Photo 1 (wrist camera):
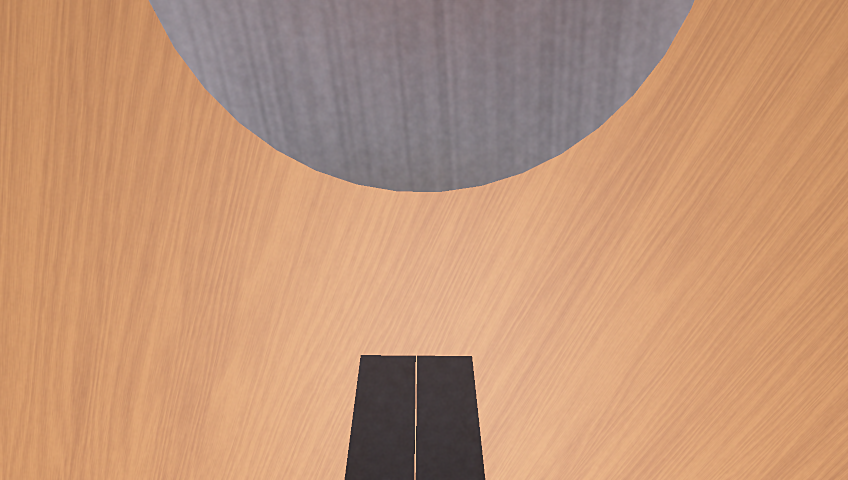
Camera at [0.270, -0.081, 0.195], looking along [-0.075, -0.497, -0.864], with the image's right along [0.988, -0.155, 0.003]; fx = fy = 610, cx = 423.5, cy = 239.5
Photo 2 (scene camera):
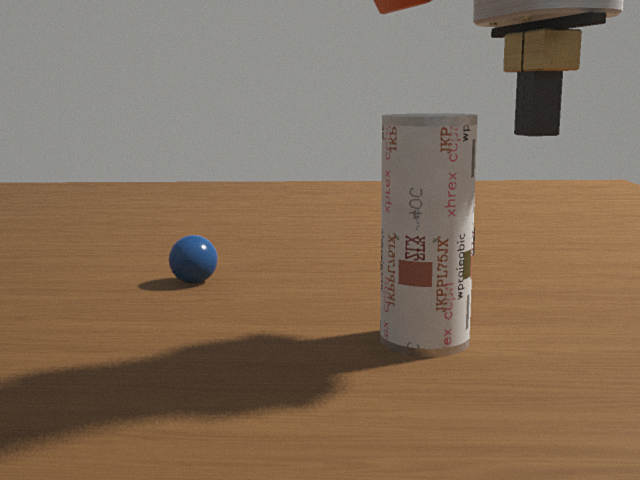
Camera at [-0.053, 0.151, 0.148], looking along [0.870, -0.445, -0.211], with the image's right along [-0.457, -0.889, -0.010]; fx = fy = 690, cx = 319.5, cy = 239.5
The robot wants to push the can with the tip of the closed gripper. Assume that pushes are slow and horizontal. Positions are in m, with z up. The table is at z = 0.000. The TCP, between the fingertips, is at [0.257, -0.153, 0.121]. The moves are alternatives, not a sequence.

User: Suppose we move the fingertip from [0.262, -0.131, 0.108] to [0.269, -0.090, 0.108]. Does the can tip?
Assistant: Yes.

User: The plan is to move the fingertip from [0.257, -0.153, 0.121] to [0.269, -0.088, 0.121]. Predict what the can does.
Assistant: It starts to tip over.
